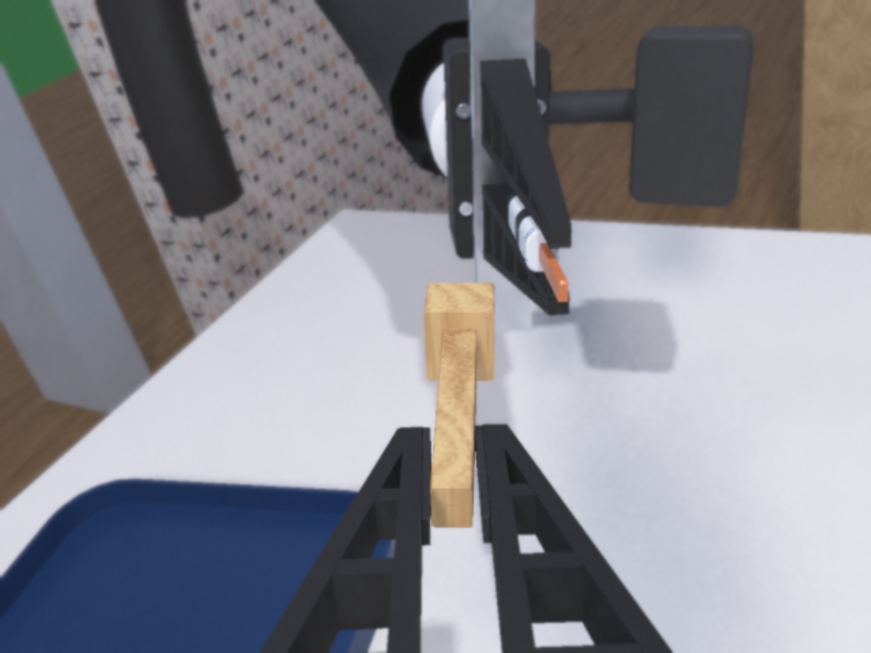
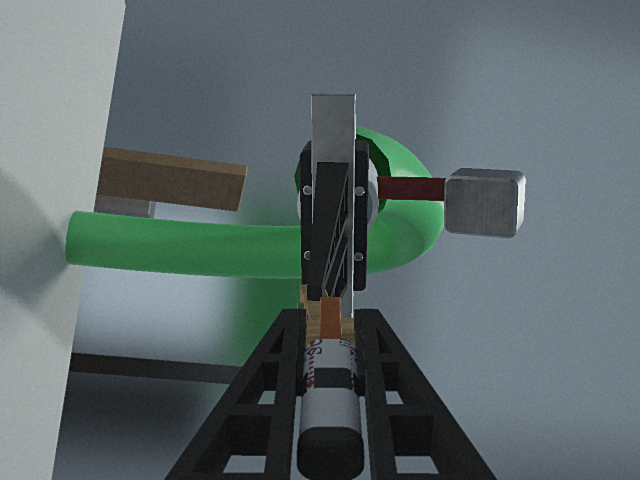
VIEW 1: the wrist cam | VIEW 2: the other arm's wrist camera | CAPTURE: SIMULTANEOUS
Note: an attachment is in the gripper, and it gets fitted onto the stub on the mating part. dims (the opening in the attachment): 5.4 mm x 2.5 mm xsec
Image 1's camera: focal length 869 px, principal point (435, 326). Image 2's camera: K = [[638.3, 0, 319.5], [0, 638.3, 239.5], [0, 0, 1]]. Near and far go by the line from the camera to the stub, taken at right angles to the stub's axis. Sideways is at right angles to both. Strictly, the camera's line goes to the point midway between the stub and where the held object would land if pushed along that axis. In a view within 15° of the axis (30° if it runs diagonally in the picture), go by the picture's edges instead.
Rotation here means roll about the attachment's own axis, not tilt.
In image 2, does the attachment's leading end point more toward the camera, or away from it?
Toward

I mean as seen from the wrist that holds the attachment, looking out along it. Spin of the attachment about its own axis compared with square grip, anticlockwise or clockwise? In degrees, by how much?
Clockwise, 0.1°

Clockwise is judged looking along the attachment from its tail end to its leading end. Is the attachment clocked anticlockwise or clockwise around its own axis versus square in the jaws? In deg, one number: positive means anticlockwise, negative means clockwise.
-0.1
